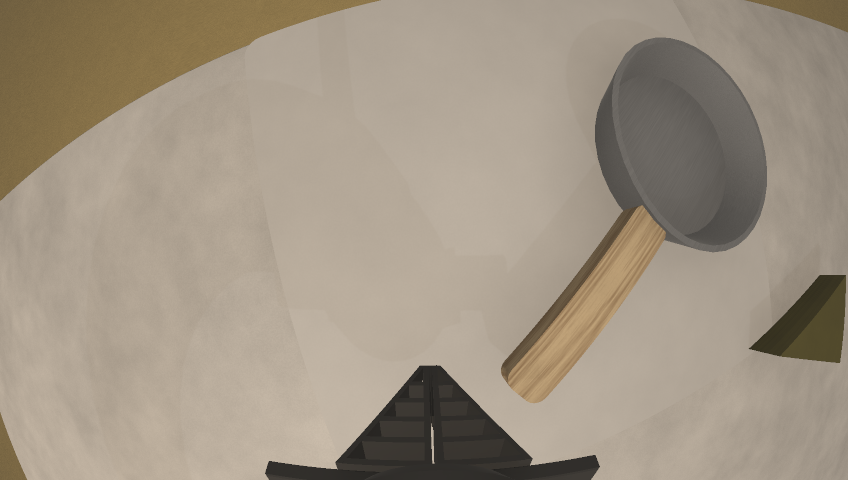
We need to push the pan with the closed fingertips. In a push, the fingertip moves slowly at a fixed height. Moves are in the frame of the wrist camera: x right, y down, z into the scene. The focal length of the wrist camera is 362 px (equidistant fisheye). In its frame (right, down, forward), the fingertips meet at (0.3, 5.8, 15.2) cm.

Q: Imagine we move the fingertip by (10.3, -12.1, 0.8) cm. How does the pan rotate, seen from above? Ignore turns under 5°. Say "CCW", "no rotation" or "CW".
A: CW
